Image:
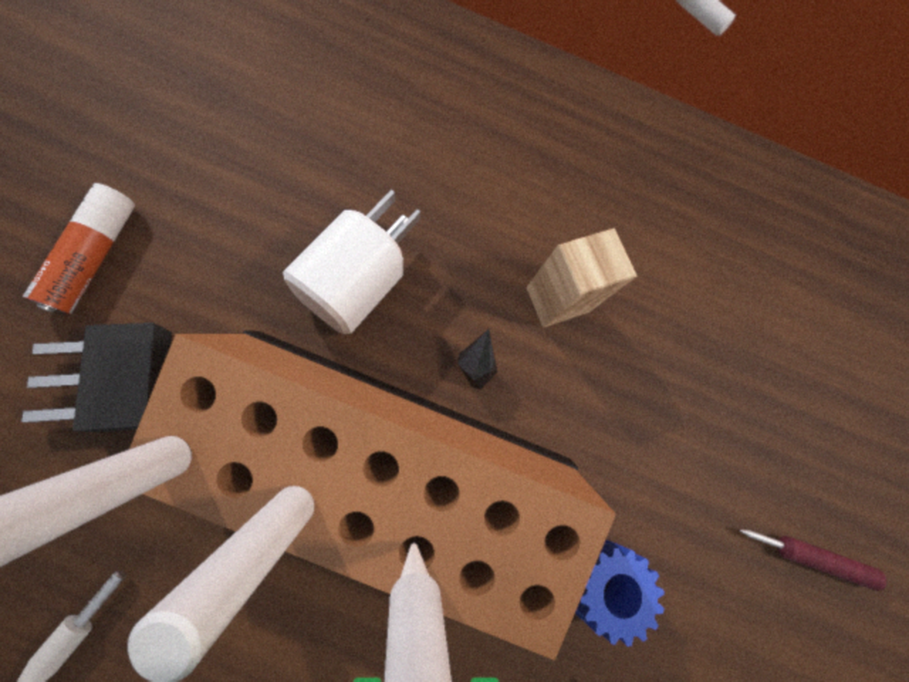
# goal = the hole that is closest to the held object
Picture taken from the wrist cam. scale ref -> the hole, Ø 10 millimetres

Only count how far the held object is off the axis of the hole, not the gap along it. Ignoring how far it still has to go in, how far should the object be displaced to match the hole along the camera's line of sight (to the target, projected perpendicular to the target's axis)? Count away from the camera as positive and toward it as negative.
+3.0 mm
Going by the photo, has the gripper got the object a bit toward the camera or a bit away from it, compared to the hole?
A bit toward the camera, 3.0 mm.
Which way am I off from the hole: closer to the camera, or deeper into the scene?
Closer to the camera.
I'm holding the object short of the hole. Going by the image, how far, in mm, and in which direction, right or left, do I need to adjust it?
1.1 mm, right
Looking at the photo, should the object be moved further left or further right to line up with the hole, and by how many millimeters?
Further right, 1.1 mm
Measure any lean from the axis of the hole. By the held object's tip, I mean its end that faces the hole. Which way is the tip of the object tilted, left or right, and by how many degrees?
Left, 6 degrees
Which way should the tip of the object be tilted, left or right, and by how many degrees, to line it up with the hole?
Right, 6 degrees
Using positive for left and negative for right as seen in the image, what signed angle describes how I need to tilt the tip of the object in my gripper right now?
-6°
